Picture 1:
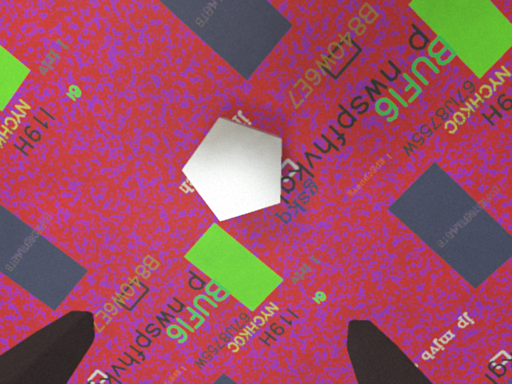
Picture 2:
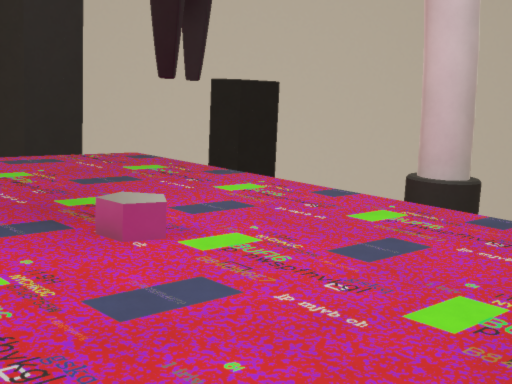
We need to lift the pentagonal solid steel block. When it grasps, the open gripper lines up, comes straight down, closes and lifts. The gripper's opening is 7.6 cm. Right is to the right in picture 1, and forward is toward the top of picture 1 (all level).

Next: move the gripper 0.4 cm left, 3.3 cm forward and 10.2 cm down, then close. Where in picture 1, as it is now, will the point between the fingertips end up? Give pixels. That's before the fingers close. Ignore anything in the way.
(232, 169)

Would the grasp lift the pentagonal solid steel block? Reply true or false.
true
